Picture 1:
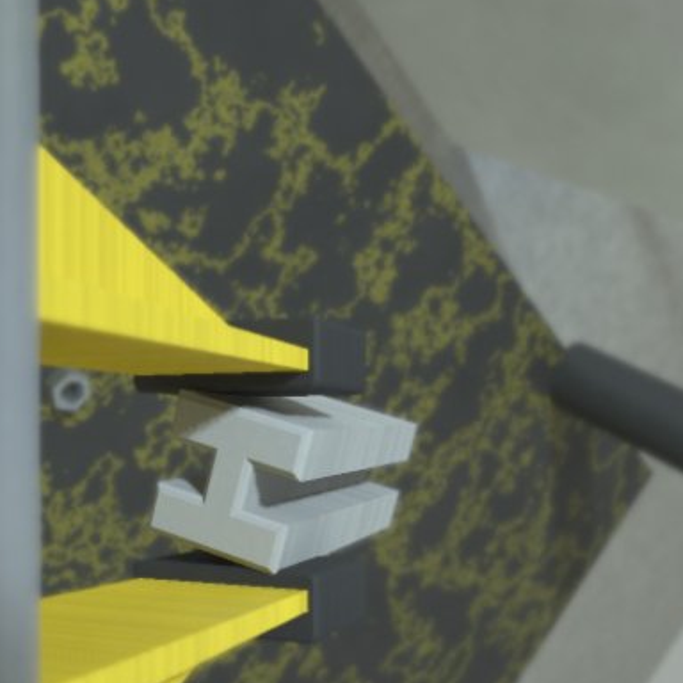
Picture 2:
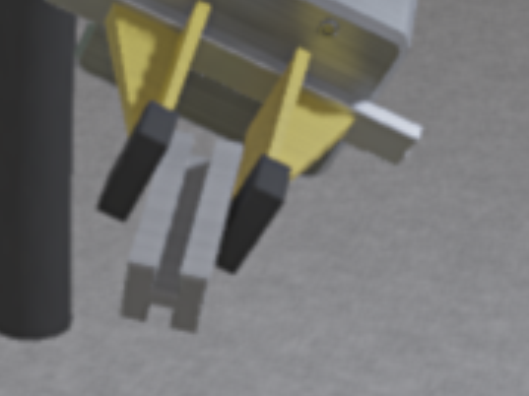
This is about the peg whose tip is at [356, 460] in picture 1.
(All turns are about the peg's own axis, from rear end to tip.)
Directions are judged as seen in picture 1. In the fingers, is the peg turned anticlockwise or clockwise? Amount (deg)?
16° clockwise

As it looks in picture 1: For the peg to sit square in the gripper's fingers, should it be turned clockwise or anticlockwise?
Anticlockwise

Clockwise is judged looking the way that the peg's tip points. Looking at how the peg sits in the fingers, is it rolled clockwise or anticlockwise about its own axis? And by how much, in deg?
16° clockwise

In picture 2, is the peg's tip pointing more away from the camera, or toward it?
Toward
